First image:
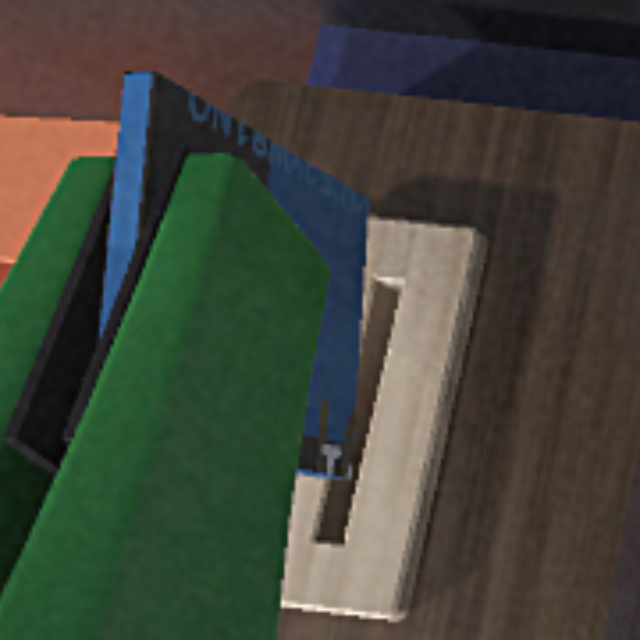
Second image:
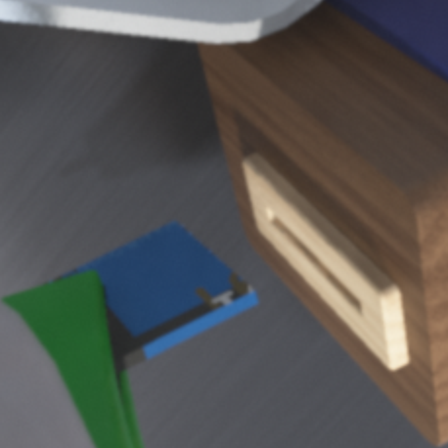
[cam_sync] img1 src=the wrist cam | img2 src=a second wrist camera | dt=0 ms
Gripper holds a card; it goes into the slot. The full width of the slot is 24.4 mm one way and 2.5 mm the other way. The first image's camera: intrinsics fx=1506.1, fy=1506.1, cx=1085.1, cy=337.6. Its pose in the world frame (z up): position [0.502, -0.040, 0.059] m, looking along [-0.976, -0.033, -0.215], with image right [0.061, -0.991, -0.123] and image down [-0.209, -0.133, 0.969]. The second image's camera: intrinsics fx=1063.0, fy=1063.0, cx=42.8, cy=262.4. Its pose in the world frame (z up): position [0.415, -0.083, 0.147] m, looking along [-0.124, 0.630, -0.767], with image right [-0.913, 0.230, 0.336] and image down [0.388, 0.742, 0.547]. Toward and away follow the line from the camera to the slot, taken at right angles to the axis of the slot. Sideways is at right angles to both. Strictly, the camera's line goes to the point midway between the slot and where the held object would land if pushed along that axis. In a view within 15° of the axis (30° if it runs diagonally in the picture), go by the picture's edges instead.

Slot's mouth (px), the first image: (358, 408)
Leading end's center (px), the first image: (349, 337)
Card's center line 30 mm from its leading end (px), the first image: (140, 257)
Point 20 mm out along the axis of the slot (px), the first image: (235, 364)
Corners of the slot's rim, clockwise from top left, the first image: (375, 279), (401, 282), (341, 542), (314, 539)
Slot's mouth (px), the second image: (311, 258)
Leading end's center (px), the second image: (214, 258)
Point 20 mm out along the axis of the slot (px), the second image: (187, 321)
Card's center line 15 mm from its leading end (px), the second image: (121, 304)
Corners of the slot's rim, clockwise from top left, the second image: (267, 208), (359, 302), (361, 315), (270, 220)
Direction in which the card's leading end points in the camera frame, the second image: [0.89, -0.43, 0.14]
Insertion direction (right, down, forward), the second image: [0.89, -0.44, 0.07]
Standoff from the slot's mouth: 12.3 mm
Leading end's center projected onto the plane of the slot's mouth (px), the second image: (291, 220)
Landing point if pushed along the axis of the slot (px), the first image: (414, 366)

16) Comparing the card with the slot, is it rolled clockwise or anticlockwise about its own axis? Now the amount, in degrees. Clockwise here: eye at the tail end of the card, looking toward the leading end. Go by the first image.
Anticlockwise, 8°

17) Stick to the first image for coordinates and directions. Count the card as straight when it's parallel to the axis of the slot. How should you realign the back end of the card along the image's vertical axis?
Tilt it up

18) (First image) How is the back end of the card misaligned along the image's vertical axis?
Tilted down

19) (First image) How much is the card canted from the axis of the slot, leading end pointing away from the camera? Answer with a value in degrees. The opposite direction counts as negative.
3

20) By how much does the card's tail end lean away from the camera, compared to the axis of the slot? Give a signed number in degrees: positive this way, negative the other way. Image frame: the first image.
-3

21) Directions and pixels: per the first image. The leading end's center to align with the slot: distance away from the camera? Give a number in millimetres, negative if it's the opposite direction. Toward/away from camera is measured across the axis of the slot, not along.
3.0

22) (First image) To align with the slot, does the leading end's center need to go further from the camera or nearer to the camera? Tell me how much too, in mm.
Further, 3.0 mm

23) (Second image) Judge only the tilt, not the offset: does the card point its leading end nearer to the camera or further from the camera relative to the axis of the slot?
Further

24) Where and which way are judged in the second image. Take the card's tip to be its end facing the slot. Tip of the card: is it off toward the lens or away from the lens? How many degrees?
Away from the lens, 4°
